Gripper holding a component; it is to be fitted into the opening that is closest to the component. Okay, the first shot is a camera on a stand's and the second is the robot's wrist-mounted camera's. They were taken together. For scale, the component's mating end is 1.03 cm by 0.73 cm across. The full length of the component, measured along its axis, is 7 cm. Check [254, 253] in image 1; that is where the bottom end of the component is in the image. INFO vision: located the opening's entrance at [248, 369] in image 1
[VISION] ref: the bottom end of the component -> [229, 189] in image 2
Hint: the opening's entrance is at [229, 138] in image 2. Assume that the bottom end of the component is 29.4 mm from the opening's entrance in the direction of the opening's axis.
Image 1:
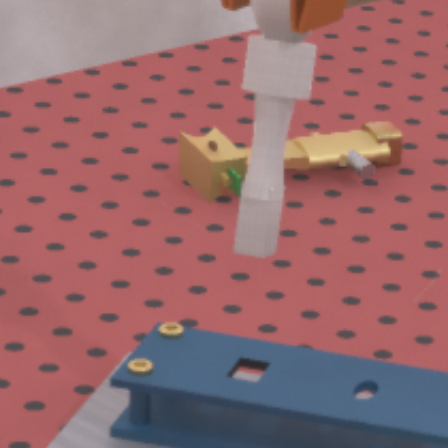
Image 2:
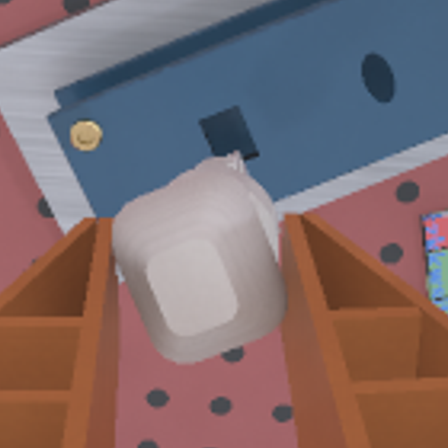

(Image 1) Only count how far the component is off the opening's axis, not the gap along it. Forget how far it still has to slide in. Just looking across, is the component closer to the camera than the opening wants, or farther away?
farther away
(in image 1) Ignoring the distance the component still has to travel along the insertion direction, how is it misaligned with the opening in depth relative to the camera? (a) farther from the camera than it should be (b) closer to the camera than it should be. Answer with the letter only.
a
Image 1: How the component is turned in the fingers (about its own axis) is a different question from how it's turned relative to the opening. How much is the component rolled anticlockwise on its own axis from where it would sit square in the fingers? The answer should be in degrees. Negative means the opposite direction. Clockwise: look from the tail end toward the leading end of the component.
21
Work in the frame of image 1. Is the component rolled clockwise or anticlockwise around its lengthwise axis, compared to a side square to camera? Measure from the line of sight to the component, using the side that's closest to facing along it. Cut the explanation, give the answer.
Clockwise
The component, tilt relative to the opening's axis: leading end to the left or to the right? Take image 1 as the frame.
Left
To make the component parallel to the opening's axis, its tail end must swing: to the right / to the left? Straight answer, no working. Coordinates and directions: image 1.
Left
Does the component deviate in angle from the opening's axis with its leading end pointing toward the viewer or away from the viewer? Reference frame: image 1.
Toward
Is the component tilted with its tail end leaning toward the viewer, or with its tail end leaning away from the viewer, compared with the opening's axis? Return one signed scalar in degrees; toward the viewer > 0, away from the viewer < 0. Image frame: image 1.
-16
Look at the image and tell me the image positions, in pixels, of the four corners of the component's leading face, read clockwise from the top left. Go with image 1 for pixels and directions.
[234, 252], [246, 248], [274, 253], [262, 257]
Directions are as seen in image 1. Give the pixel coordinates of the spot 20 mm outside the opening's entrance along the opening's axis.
[250, 294]
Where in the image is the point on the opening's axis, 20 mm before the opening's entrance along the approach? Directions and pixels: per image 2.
[235, 182]
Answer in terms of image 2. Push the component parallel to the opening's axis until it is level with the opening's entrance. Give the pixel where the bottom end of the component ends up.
[220, 123]
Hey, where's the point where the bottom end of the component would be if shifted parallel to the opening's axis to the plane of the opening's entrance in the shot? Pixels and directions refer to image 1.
[251, 363]
